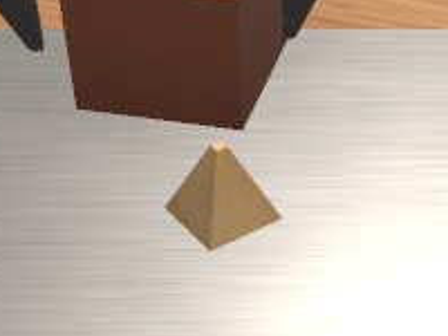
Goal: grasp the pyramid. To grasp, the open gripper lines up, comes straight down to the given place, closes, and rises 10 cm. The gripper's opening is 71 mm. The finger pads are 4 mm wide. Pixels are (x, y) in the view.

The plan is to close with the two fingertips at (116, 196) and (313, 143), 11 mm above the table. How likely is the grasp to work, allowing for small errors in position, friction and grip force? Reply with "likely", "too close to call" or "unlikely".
too close to call
